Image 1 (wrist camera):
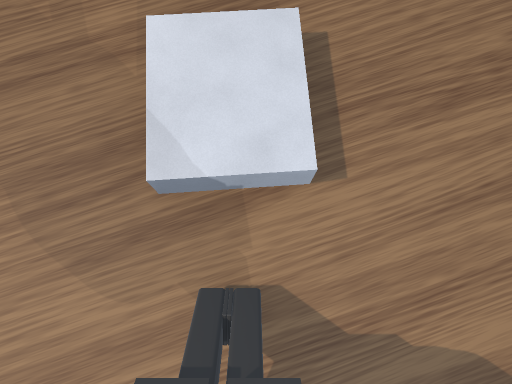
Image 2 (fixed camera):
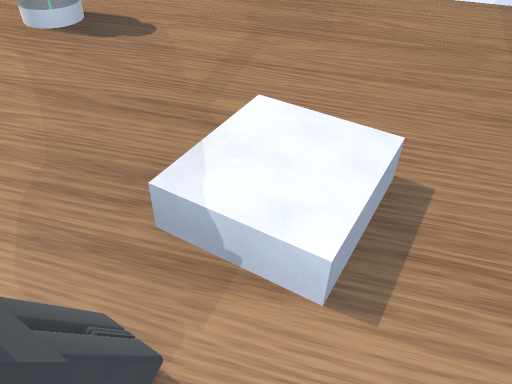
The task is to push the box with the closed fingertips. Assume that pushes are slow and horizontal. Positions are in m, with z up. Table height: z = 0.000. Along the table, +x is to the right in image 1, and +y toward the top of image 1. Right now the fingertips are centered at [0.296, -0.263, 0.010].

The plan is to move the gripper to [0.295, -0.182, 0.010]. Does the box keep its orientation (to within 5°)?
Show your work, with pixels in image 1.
The push goes from [229, 301] to [230, 136].
In image 1, it goes mostly up.
The center of mass is at [228, 100].
The push's line passes through the center of mass.
Pushing up, through the center of mass, slides it with almost no turn.
Answer: Yes

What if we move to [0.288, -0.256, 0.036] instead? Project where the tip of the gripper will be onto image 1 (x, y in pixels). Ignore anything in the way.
[205, 285]

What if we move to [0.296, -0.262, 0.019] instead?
[228, 301]
